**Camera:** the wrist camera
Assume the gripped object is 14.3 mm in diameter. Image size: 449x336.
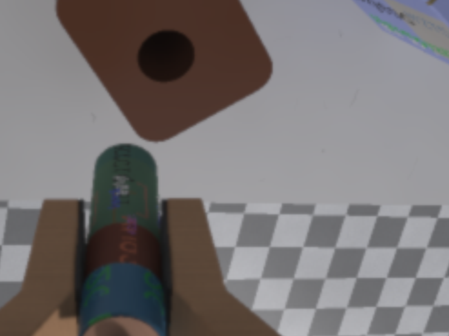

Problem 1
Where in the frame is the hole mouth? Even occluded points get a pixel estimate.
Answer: (166, 56)
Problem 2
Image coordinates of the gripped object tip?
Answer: (125, 169)
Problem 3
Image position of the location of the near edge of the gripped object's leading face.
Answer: (117, 143)
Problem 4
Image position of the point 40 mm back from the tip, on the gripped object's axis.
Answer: (122, 300)
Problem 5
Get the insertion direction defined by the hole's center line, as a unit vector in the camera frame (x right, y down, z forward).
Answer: [-0.11, -0.42, 0.90]
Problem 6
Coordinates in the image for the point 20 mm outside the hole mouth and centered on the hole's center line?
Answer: (180, 93)
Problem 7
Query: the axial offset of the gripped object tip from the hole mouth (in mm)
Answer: 28 mm
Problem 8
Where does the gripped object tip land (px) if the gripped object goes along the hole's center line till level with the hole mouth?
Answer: (113, 108)
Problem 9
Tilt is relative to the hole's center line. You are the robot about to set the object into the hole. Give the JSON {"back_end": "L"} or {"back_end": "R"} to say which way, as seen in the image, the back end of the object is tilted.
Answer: {"back_end": "L"}
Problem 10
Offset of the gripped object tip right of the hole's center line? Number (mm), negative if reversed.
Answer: -17
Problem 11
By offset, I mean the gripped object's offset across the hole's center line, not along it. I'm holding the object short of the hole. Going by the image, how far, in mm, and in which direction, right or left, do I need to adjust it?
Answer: 17 mm, right
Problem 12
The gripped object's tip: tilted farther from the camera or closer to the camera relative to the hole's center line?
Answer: Farther
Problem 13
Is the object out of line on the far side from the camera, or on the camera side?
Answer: On the far side from the camera, 11 mm.
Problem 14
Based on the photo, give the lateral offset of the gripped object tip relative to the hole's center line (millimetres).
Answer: 20 mm
